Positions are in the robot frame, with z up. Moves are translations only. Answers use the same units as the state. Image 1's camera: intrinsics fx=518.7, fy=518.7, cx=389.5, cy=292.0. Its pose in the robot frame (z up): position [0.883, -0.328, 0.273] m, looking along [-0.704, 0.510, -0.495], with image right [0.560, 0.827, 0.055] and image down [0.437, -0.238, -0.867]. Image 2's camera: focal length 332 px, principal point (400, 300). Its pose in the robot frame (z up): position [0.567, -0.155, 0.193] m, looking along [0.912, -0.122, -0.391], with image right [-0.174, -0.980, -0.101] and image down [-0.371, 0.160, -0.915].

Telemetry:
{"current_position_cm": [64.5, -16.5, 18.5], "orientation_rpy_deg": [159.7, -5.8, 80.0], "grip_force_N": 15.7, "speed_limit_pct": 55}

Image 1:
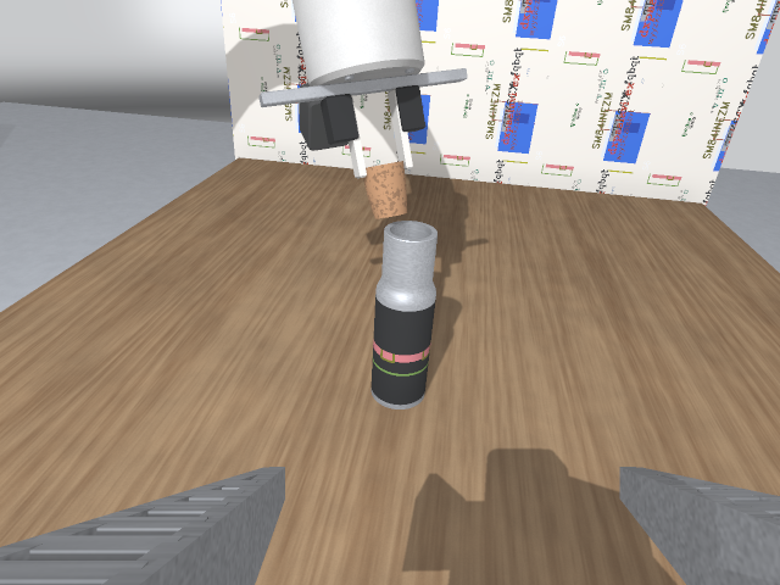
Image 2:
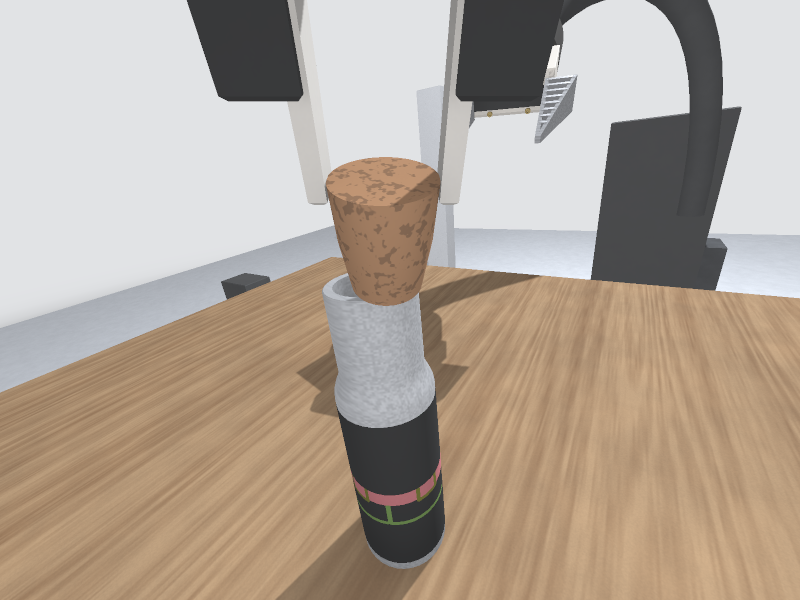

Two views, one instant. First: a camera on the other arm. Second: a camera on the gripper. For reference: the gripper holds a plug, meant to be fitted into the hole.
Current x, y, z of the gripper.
[64.5, -16.5, 18.5]

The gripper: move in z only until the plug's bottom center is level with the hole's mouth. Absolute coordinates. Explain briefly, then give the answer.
Now at [64.5, -16.5, 18.5]
Move by [0.0, 0.0, -0.5]
x: 64.5 + 0.0 = 64.5
y: -16.5 + 0.0 = -16.5
z: 18.5 - 0.5 = 18.0
So: [64.5, -16.5, 18.0]

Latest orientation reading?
[159.7, -5.8, 80.0]
